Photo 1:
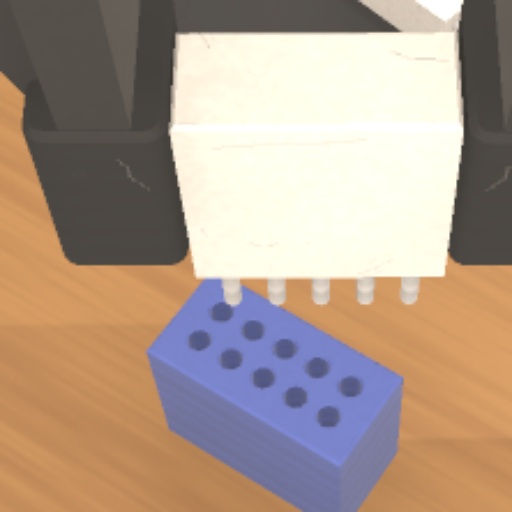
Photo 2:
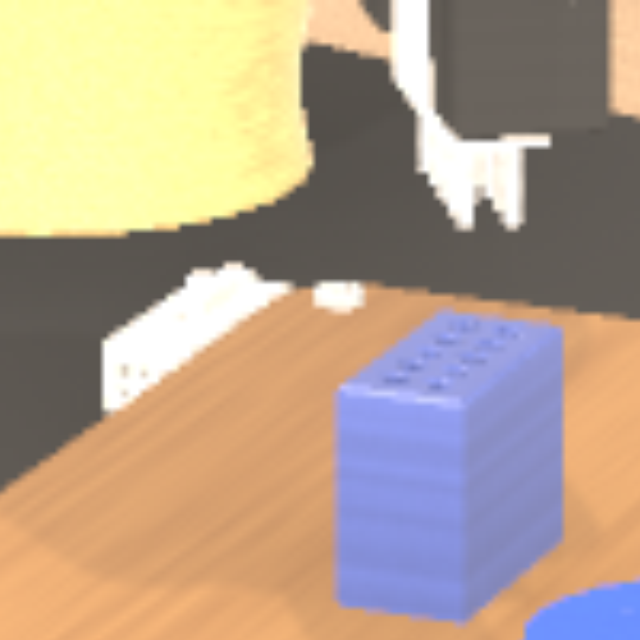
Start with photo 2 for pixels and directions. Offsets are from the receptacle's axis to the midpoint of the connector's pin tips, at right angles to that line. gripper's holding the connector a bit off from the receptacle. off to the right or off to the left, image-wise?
to the right
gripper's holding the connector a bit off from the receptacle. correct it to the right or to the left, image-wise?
to the left
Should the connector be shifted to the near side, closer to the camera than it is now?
No
